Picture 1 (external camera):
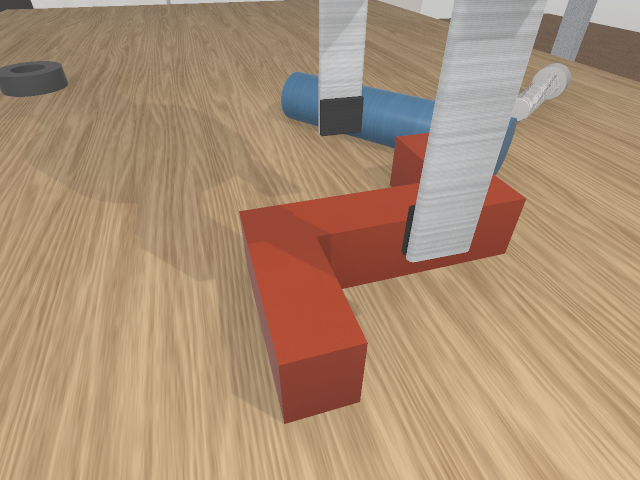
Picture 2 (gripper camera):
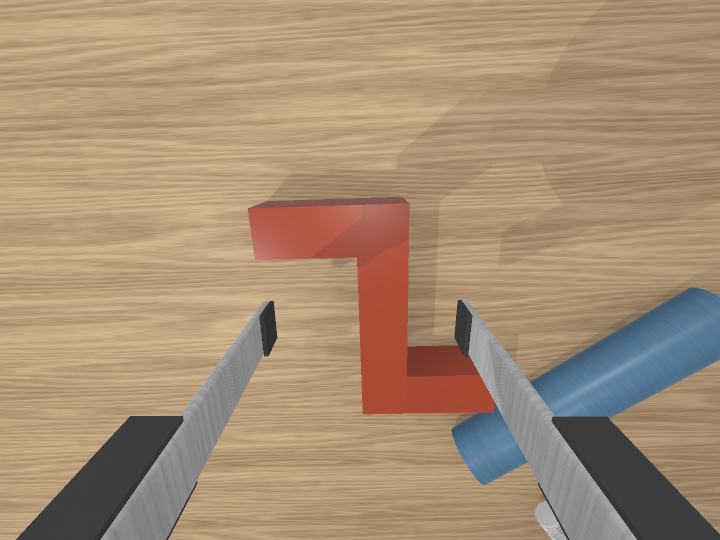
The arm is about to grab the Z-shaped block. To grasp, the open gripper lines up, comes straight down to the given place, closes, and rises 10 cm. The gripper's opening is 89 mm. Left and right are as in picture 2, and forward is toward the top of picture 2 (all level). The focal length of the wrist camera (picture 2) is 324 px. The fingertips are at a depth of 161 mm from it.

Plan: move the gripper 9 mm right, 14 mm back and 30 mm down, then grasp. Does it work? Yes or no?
Yes

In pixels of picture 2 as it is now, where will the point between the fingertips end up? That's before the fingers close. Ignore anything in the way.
(379, 317)
